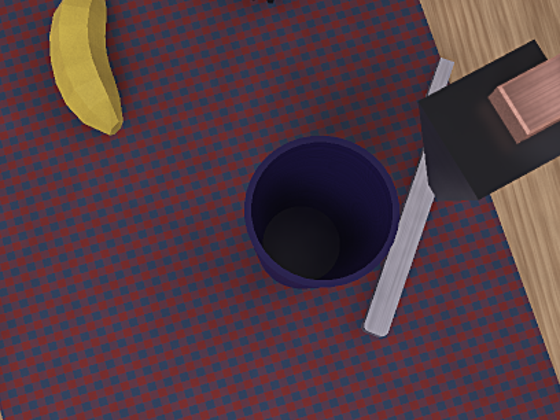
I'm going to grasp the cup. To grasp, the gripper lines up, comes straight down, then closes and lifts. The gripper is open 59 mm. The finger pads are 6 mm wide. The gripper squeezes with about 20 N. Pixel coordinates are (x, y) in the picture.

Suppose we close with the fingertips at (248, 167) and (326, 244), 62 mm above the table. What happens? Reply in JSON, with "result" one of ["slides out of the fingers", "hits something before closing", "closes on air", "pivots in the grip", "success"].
{"result": "success"}
